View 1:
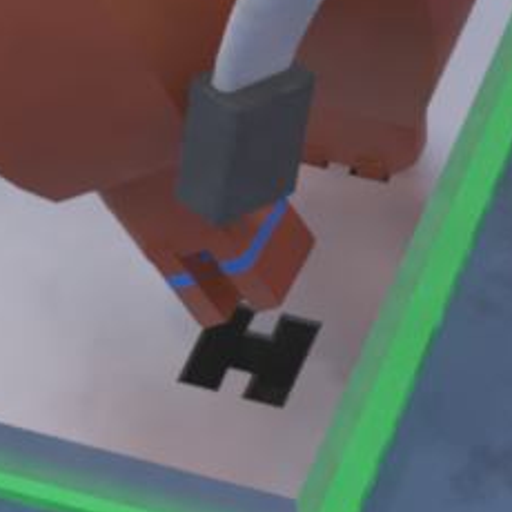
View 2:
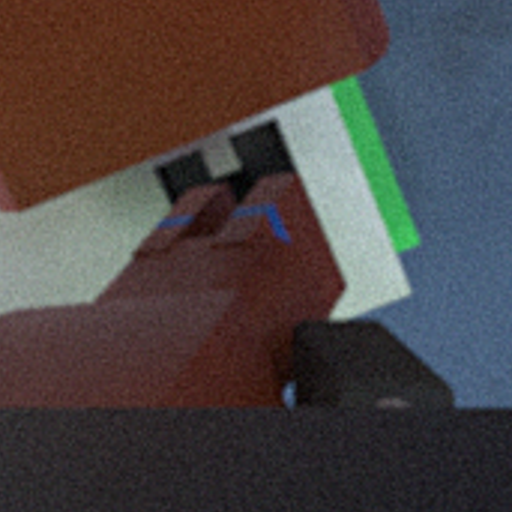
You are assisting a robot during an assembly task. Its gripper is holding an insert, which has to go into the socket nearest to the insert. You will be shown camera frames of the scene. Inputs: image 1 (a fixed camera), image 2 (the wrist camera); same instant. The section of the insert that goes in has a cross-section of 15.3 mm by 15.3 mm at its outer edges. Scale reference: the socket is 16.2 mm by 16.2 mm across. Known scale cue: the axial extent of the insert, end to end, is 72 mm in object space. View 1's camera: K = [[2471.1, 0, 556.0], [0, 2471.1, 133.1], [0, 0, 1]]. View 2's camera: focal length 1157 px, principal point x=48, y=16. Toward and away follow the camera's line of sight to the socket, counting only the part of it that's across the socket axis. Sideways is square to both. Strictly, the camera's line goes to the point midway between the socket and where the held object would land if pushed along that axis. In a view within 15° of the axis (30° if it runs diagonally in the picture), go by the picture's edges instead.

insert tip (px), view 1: x=260, y=285
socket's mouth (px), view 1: x=250, y=351
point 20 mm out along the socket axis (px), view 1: x=240, y=268
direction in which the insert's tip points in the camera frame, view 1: [0.49, 0.76, 0.43]
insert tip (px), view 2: x=269, y=233
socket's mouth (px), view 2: x=237, y=197
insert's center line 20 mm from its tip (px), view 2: x=195, y=330
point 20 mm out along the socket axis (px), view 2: x=267, y=276
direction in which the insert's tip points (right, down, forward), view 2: [0.54, -0.38, 0.75]
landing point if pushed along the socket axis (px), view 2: x=247, y=179
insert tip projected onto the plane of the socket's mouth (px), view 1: x=267, y=345
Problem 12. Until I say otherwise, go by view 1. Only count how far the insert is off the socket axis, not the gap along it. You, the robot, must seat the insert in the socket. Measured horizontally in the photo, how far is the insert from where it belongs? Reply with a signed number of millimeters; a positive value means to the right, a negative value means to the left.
+2.7 mm
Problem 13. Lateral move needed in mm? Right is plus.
-2.7 mm
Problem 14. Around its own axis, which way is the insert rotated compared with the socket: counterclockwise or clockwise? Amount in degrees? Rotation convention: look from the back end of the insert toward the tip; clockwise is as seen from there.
2.4° counterclockwise
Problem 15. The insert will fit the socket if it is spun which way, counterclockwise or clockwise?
clockwise
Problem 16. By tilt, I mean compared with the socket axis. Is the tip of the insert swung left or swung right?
It's swung right.
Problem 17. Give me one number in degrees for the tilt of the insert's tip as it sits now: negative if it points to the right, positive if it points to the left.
-26.6°
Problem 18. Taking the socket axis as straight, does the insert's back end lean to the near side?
no
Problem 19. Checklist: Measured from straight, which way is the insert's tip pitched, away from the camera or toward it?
The tip is pitched 22.8° toward the camera.
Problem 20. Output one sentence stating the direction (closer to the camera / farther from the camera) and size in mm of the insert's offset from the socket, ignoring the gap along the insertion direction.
The insert is 0.8 mm farther from the camera.
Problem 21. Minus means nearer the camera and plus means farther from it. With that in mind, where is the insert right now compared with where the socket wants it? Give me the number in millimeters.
+0.8 mm
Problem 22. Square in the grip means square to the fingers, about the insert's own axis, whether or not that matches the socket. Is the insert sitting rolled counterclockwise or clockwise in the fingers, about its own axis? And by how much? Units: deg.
29.0° counterclockwise
